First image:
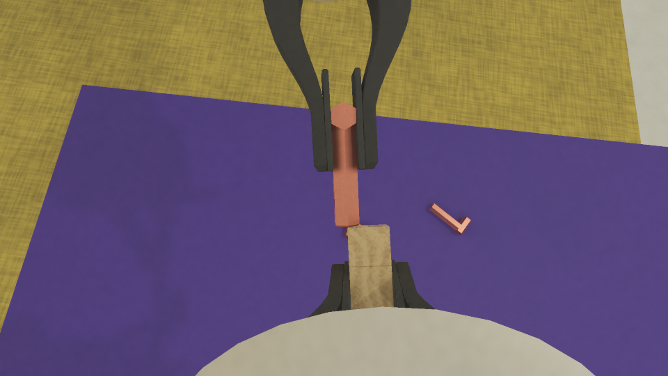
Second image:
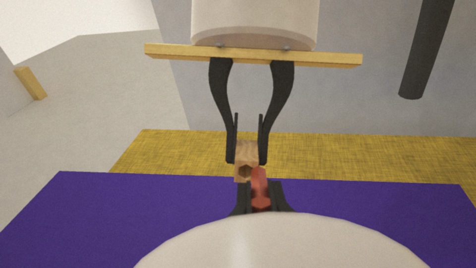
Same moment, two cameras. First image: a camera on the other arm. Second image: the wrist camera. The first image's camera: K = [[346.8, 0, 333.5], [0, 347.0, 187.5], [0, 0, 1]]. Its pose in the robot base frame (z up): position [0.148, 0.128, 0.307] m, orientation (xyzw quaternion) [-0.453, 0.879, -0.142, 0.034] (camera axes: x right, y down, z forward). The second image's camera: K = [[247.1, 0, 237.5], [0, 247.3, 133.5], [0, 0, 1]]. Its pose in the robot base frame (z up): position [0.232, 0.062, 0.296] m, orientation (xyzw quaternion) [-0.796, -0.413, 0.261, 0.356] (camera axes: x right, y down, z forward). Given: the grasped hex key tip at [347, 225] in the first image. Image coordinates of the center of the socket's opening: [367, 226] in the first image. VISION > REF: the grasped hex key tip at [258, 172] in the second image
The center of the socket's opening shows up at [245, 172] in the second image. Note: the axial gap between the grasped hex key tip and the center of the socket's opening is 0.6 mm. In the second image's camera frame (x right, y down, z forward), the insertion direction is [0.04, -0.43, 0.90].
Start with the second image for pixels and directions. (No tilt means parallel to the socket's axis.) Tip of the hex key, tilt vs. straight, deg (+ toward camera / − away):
-7°
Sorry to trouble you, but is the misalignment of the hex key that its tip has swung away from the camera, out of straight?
Yes
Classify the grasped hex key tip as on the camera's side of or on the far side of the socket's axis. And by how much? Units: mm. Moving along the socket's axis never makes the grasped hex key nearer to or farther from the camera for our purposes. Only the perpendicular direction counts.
0 mm
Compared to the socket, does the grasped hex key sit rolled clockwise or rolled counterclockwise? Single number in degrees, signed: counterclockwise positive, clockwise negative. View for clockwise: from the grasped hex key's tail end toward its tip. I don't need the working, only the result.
7
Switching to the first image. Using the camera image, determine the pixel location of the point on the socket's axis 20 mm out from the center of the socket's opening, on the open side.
[364, 161]
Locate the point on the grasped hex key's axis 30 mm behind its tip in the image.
[342, 127]
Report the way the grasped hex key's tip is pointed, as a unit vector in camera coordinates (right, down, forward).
[0.04, 1.00, 0.06]
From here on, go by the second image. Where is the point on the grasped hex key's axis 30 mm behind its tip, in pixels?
[261, 207]
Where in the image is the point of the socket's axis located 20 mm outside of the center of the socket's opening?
[245, 197]
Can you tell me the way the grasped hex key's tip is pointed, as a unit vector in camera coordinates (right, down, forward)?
[0.04, -0.31, 0.95]
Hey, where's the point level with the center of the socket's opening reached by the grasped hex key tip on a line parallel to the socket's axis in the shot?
[258, 171]
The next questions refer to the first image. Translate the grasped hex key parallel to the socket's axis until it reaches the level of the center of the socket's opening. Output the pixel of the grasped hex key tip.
[347, 227]
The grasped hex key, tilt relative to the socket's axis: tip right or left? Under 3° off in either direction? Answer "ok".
ok
